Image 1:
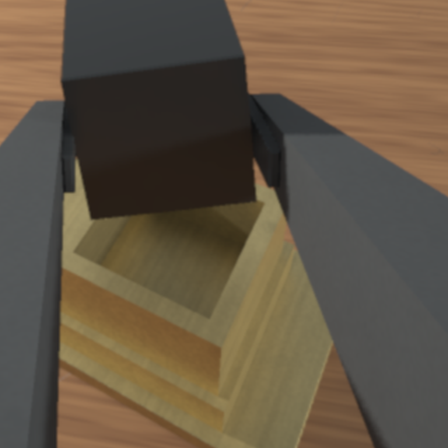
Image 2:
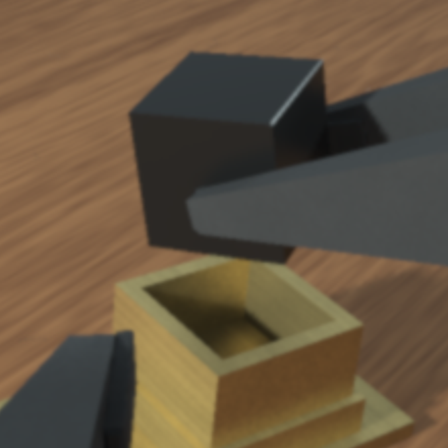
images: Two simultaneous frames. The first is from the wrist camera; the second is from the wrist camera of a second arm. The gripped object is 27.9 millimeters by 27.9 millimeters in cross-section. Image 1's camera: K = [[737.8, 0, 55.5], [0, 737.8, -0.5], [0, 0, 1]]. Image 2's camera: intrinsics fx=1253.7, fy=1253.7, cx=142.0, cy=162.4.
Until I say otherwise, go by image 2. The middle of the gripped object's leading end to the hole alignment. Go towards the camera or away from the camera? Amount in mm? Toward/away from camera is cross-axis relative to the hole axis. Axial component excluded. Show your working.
Image 2: leading end at [242, 219], hole at [237, 303]
Image 1: leading end at [165, 158], hole at [170, 227]
Let g be the gap along the axis, d the offset away from image 2's camera, and s the offset to the right in image 2
s ≈ -0.8 mm
In image 2 it looks 16.4 mm out along the axis: 0.84 g + 0.54 d = 16.4
In image 1 it looks -0.9 mm across the axis (right is positive): 0.91 d + 0.41 s = -0.9
Solving: g = 19.9 mm, d = -0.6 mm
So: away, 0.6 mm

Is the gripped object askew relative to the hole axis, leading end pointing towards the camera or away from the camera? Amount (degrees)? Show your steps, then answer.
Leading end at [242, 219]
20 mm back along its center line: [232, 128]
If it were straight, that would be at [252, 127]
The difference has a component of 1.5 px towards the camera
At about 2.22 px/mm, that's 1.5 / 2.22 = 0.7 mm
Its tail end leans asin(0.7 / 20) = 2° that way, so its leading end points away from the camera
So: away, 2°

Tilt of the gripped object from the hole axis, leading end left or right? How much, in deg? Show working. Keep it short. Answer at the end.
Leading end at [242, 219]
20 mm back along its center line: [232, 128]
If it were straight, that would be at [252, 127]
The difference has a component of 19.5 px left
At about 5.3 px/mm, that's 19.5 / 5.3 = 3.7 mm
Its tail end leans asin(3.7 / 20) = 11° that way, so its leading end points right
So: right, 11°

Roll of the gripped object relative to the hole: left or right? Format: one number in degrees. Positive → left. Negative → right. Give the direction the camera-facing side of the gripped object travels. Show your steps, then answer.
Across its leading end, its midline runs from [178, 211] to [310, 228]
Matched to the hole, that would run from [201, 195] to [287, 246]
So it's rolled about 31° right
So: -31

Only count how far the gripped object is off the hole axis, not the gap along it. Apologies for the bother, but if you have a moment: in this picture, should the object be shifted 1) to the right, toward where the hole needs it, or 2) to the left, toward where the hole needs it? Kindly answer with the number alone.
1

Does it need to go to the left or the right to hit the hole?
right
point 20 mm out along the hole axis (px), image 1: [170, 160]
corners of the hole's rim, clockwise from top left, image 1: [139, 153], [265, 202], [209, 319], [72, 252]
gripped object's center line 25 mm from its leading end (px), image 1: [148, 43]
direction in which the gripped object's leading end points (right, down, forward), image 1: [0.18, 0.88, 0.45]
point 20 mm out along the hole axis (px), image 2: [246, 218]
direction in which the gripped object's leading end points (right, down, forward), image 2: [0.13, 0.88, 0.46]
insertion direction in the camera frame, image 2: [-0.06, 0.89, 0.45]
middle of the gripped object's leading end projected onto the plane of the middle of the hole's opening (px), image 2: [233, 304]
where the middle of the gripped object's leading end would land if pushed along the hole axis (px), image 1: [165, 224]

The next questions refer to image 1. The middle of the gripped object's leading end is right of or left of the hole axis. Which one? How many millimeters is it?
left, 0.9 mm
